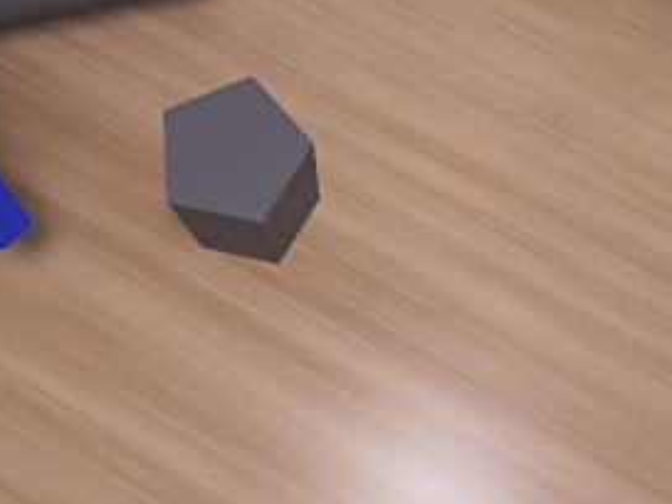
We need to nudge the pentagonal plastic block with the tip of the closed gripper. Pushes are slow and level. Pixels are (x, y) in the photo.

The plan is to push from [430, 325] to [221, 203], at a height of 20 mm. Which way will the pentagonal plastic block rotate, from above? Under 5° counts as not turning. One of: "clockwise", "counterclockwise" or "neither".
clockwise
